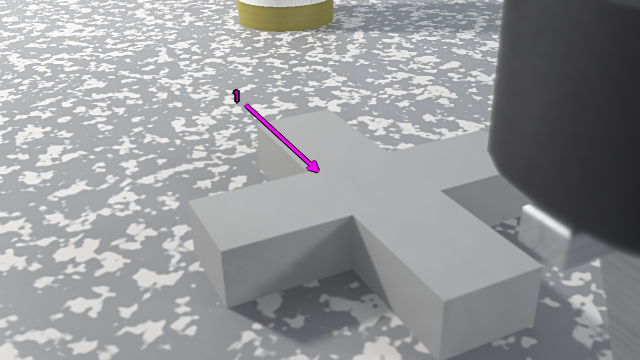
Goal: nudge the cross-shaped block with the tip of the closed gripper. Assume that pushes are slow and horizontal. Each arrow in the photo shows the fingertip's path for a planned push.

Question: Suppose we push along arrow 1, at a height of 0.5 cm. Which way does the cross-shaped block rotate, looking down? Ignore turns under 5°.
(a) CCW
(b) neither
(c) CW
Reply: b
